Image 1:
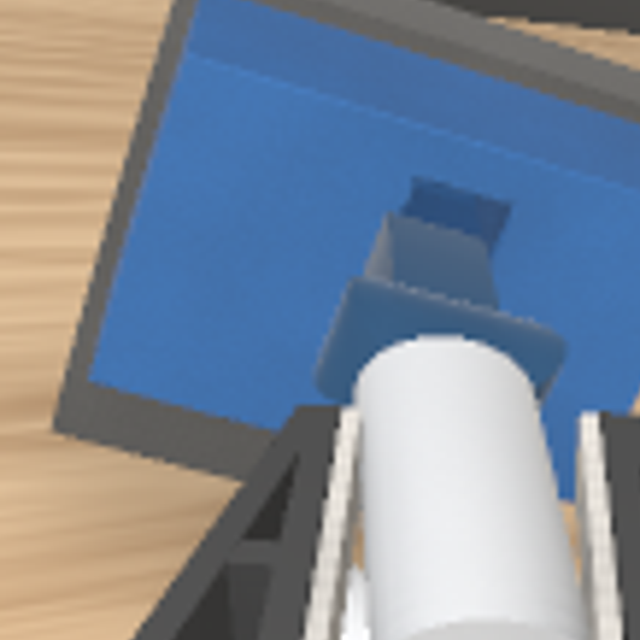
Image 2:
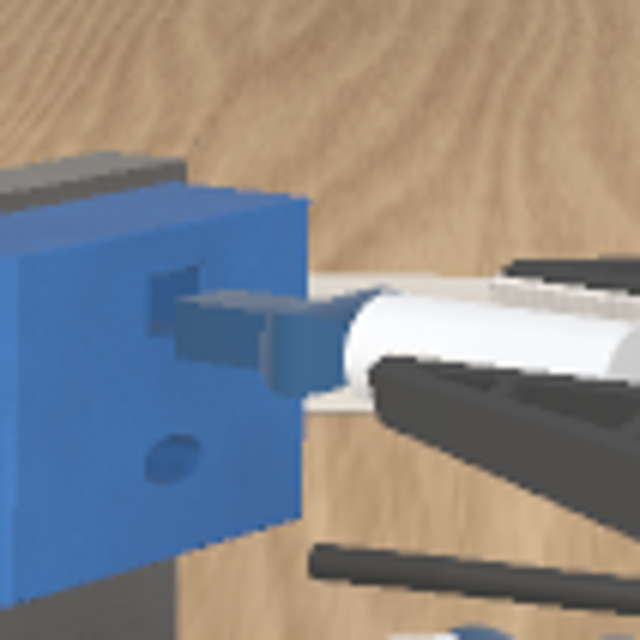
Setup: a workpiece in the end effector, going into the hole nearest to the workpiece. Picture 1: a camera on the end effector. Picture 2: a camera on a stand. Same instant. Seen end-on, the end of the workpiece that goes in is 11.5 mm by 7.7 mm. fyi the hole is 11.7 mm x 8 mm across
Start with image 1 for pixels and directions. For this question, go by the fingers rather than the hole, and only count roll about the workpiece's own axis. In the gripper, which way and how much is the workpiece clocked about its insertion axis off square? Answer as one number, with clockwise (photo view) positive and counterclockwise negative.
19.9°
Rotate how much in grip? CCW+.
+19.9°
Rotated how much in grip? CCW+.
-19.9°
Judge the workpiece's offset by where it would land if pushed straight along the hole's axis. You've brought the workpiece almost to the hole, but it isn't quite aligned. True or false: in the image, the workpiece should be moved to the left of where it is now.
False
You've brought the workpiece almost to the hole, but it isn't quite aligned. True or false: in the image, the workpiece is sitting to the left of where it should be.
True
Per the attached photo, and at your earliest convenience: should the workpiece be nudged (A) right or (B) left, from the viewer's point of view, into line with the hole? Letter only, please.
A
